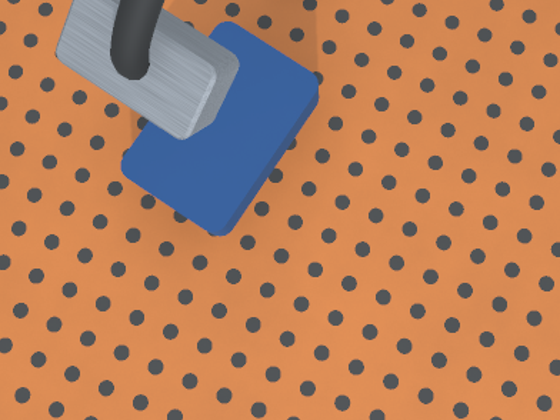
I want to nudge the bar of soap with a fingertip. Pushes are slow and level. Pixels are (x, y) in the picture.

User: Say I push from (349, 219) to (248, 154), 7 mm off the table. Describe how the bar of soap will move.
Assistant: It slides along with almost no turn.
